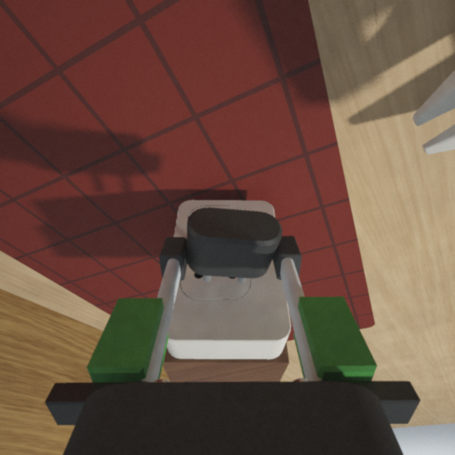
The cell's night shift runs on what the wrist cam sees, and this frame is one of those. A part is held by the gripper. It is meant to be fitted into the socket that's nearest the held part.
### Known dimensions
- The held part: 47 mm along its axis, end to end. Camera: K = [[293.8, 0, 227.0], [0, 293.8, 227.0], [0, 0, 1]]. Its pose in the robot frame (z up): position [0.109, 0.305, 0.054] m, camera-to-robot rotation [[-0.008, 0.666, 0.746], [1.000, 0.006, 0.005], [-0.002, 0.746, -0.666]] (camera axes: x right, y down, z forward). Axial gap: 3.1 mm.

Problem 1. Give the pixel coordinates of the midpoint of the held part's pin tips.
(224, 279)

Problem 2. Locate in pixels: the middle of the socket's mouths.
(215, 274)

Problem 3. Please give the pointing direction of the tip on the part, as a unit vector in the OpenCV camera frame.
[-0.11, 0.64, 0.76]

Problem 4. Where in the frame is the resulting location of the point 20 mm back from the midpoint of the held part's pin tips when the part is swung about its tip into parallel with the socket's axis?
(224, 258)

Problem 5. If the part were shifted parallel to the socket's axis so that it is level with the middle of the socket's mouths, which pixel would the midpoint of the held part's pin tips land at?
(224, 282)

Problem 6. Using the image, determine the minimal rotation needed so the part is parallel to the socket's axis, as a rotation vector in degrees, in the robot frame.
[0, -2, 6]

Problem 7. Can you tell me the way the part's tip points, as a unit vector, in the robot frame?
[0.99, -0.10, -0.03]

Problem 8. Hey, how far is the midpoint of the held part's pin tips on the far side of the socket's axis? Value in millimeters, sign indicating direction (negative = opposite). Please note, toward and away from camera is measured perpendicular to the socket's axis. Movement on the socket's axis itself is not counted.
-5

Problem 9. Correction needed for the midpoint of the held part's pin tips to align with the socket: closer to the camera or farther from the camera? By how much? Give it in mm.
5 mm farther

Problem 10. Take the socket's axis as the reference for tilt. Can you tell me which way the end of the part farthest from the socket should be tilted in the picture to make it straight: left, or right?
Left

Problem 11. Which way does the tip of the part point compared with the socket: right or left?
Left

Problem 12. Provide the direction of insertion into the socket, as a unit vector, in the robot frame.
[1.00, 0.00, 0.00]

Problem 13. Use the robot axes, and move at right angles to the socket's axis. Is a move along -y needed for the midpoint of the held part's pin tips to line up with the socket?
Yes

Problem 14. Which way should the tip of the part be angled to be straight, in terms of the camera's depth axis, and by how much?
Toward the camera, 2°

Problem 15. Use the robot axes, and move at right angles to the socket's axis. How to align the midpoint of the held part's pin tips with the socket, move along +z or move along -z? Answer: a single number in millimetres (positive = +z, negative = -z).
-5
